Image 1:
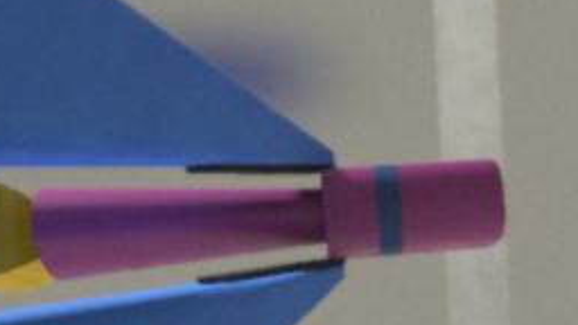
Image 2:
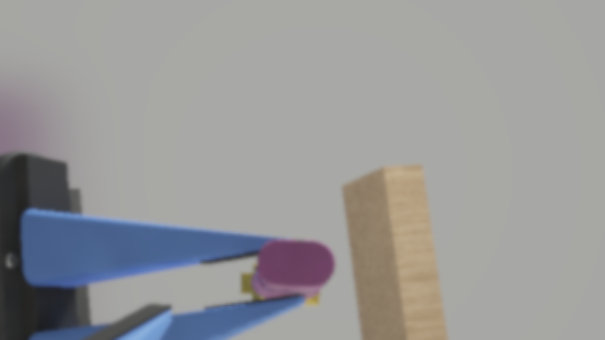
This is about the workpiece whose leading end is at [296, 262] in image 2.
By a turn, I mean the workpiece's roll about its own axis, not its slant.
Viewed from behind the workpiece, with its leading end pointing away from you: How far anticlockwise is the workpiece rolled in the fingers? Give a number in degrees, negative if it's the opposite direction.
8
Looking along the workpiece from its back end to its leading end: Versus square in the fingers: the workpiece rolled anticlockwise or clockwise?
anticlockwise
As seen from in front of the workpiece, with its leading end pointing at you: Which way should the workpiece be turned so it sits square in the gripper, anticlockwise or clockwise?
anticlockwise
